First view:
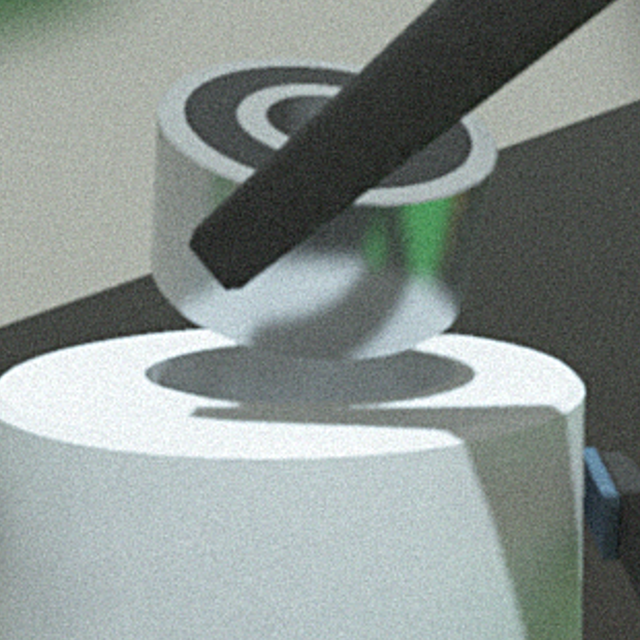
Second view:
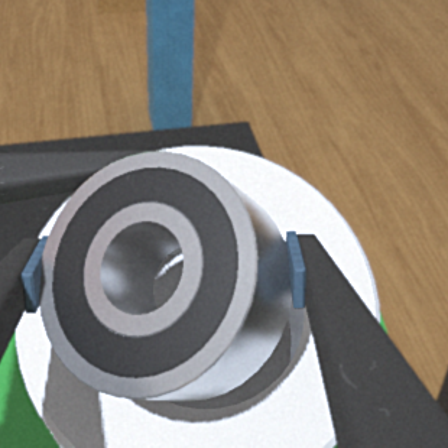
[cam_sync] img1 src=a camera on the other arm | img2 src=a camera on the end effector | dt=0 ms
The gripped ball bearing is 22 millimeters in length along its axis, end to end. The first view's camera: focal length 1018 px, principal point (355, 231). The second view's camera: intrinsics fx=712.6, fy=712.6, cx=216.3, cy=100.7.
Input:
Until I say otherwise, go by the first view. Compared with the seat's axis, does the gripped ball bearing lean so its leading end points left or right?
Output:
left

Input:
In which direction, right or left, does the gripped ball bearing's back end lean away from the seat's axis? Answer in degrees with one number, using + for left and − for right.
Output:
-7

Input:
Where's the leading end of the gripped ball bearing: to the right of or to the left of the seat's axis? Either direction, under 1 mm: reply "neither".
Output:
right

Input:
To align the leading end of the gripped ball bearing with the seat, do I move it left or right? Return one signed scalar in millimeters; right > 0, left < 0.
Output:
-1

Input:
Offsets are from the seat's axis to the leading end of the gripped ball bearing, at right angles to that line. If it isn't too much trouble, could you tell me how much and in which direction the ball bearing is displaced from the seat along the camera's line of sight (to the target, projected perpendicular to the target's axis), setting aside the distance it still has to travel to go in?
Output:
4 mm toward the camera

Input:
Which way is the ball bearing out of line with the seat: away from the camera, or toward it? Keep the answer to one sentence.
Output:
It is out of line toward the camera.

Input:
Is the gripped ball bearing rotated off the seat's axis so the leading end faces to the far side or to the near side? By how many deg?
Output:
27° to the far side

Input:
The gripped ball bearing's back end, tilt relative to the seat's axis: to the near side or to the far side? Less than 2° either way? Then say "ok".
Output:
near side
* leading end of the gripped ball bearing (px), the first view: (310, 263)
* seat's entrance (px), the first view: (301, 367)
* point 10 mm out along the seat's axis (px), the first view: (301, 298)
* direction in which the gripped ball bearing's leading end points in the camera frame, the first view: [-0.14, 0.86, 0.49]
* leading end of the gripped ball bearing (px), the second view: (189, 285)
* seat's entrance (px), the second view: (205, 303)
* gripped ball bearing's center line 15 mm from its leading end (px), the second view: (157, 273)
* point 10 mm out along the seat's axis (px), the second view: (207, 286)
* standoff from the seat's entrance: 15 mm
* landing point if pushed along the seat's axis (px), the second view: (188, 311)
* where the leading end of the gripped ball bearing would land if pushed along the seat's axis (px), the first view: (310, 373)

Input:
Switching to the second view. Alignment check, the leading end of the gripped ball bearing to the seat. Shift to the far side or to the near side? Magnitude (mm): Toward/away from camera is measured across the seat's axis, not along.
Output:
2 mm to the far side

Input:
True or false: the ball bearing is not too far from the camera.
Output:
True

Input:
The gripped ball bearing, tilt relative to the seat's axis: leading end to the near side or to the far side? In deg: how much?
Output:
14° to the far side

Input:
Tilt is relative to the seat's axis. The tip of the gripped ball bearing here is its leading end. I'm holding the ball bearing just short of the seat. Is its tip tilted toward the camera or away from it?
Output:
Away from the camera.
